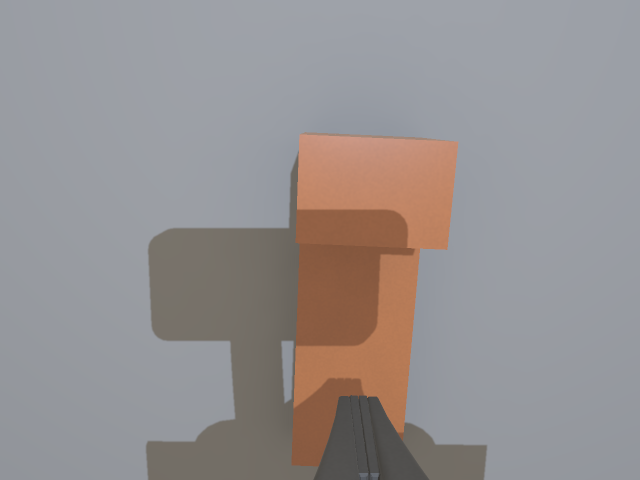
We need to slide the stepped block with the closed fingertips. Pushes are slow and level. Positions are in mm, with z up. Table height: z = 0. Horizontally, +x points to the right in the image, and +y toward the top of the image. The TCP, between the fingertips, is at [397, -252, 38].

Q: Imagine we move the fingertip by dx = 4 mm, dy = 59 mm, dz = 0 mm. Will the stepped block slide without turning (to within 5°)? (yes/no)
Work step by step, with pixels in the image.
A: The push goes from [357, 422] to [378, 183].
In the image, it goes mostly up.
The center of mass is at [358, 271]. Projected to the push's height, it's at [365, 299].
The push's line passes through the center of mass.
Pushing up, through the center of mass, slides it with almost no turn.
Answer: yes

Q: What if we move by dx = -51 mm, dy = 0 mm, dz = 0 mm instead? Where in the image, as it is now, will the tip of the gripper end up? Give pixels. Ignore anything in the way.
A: [150, 422]

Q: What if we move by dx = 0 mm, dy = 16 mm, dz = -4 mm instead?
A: [357, 356]
